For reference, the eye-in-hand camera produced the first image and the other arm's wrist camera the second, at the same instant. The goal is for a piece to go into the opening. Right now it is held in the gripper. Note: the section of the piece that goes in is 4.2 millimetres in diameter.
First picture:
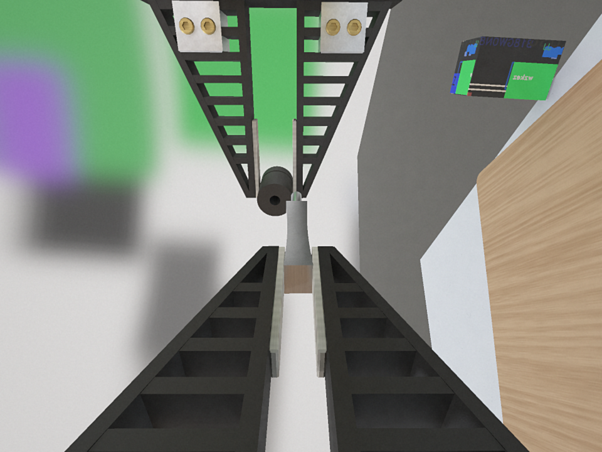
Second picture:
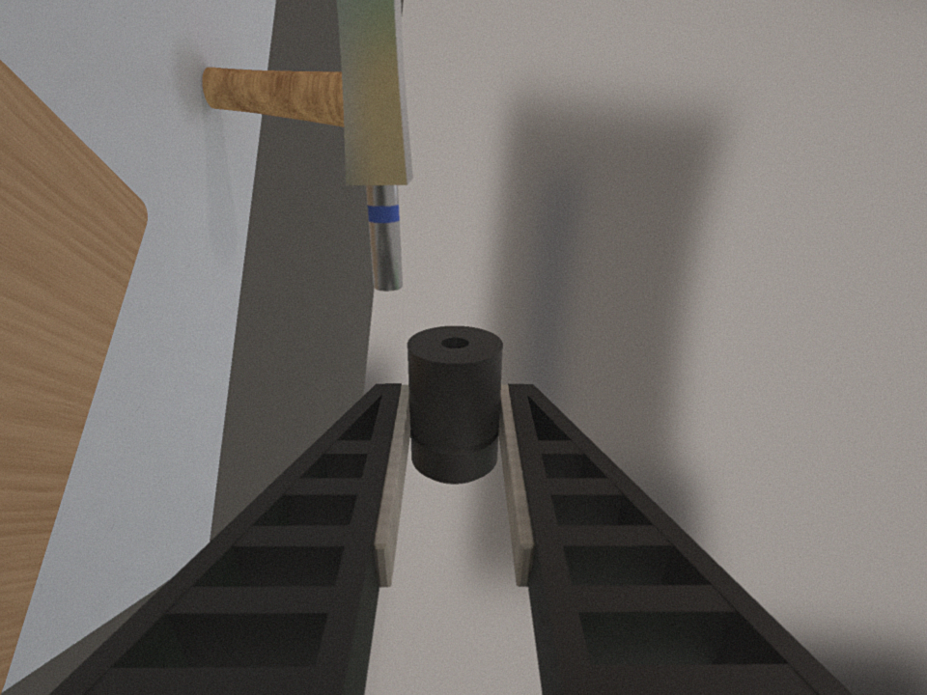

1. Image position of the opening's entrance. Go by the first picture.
(274, 200)
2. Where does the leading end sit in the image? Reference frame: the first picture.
(296, 196)
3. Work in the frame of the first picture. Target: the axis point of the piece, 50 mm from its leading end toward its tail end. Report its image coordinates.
(298, 273)
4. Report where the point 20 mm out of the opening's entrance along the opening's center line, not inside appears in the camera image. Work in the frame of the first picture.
(271, 222)
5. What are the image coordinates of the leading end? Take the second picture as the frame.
(388, 287)
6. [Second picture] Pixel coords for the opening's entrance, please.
(455, 342)
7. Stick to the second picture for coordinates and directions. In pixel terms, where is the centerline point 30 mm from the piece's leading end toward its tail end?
(373, 44)
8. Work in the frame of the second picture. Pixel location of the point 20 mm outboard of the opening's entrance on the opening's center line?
(455, 221)
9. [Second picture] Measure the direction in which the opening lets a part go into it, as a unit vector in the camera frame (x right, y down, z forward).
[-0.01, 0.92, 0.40]
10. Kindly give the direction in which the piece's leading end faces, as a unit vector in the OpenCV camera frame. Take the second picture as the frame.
[0.00, 0.92, 0.40]
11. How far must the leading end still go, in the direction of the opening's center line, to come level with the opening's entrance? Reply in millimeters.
11.9 mm
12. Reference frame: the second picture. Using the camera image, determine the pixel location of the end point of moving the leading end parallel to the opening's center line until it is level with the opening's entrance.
(392, 362)
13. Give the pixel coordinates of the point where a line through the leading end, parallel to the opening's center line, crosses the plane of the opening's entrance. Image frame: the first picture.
(296, 184)
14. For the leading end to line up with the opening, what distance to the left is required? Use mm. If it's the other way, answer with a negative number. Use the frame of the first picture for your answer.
+8.9
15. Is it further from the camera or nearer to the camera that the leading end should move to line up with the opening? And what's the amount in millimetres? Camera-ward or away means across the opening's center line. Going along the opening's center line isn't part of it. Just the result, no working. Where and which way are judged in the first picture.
further, 8.4 mm
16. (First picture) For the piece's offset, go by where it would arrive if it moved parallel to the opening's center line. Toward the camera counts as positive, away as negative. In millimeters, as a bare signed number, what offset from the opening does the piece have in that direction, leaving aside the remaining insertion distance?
8.4
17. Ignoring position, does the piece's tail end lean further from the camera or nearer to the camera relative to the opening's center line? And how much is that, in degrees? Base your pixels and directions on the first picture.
0°
